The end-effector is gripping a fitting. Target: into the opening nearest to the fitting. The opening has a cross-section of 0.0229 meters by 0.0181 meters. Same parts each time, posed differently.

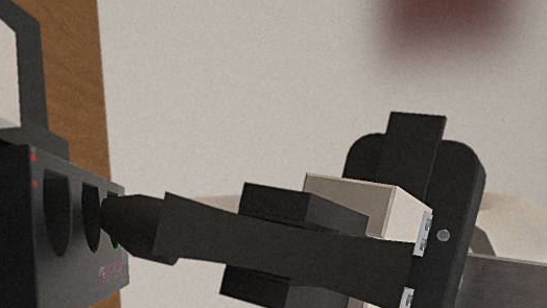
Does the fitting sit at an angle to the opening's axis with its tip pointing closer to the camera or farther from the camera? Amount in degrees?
10 degrees farther
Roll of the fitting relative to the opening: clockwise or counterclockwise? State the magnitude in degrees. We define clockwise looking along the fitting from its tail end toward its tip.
0 degrees
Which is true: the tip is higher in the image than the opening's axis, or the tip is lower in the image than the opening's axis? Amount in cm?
0.03 cm lower
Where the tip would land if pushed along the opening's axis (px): (96, 210)

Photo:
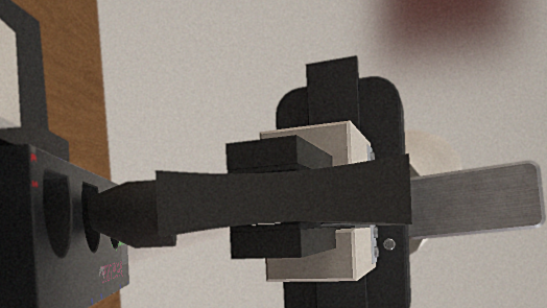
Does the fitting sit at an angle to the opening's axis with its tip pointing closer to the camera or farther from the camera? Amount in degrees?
0 degrees
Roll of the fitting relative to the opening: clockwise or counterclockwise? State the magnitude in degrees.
0 degrees
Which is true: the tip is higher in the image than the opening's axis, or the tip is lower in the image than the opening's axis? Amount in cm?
0.00 cm
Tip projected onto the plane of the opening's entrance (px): (91, 209)
